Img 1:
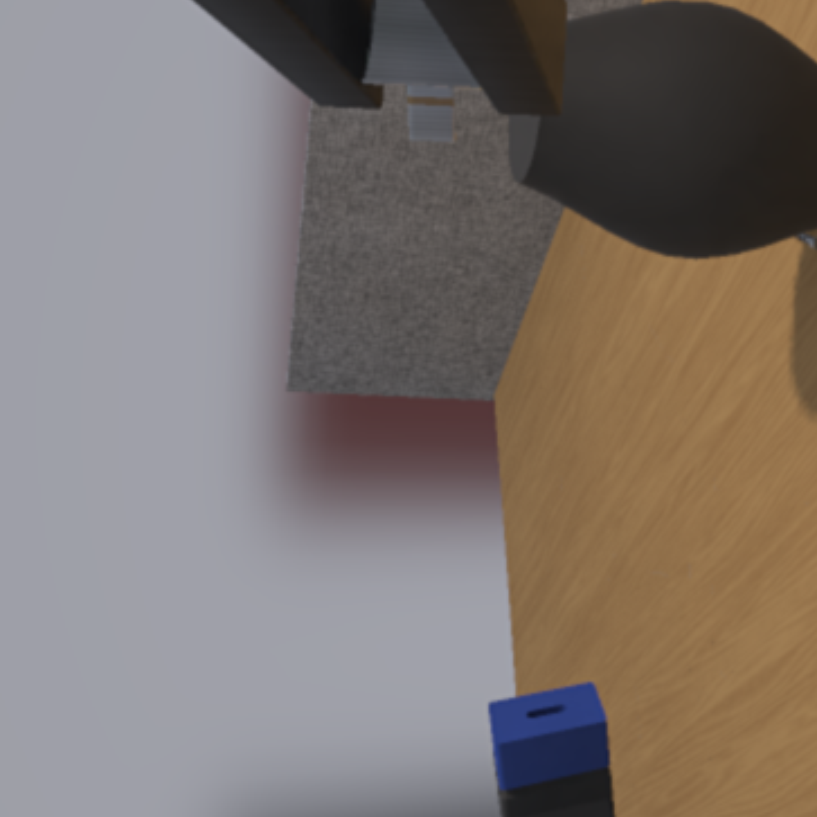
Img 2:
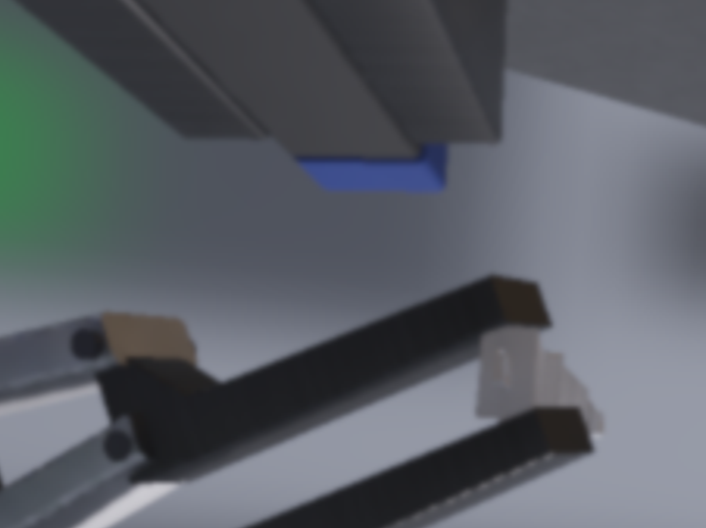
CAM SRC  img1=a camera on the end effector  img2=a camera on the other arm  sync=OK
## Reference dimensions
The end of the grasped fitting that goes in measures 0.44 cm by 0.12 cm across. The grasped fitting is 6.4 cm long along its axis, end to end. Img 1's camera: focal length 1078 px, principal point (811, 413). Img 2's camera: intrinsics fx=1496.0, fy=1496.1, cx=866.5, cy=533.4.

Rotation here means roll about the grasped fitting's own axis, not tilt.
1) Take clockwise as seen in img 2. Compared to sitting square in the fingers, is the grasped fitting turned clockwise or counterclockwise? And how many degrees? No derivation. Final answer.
23° clockwise

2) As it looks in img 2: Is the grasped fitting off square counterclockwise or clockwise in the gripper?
Clockwise
